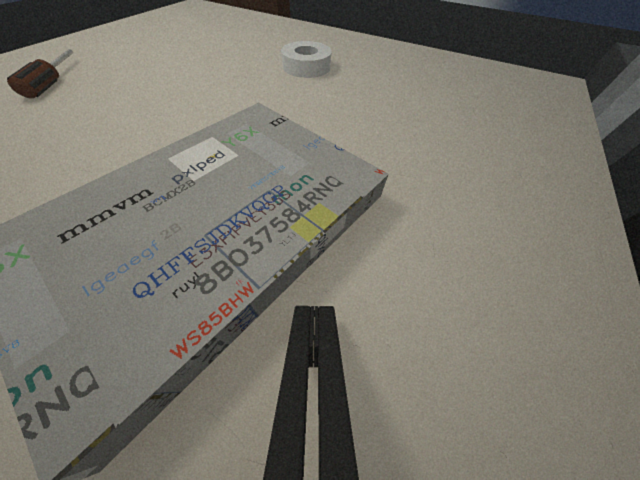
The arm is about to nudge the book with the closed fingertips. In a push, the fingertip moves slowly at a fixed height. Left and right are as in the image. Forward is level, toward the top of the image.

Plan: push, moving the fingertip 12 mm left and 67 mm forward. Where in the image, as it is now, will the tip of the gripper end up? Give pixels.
[298, 220]

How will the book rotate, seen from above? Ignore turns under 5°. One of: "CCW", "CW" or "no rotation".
CCW
